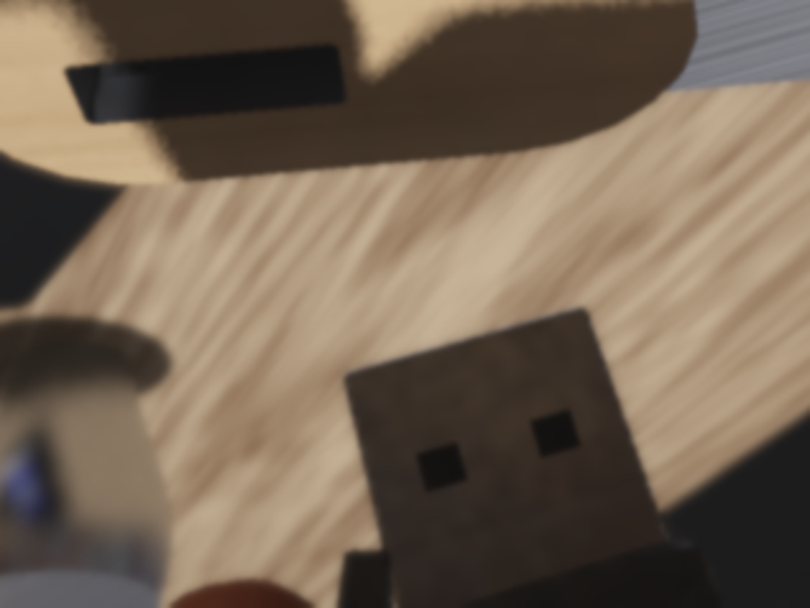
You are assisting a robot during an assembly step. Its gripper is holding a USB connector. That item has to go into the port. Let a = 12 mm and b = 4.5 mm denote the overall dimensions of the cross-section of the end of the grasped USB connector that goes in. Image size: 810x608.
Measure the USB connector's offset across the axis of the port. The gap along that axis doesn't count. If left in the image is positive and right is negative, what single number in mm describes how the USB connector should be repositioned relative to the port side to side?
+12 mm

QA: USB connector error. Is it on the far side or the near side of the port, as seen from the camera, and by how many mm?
Far side, 9 mm

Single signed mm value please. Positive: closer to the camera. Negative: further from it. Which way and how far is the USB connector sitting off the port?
-9

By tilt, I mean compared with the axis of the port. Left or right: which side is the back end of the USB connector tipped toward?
Right

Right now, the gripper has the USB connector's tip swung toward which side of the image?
Left
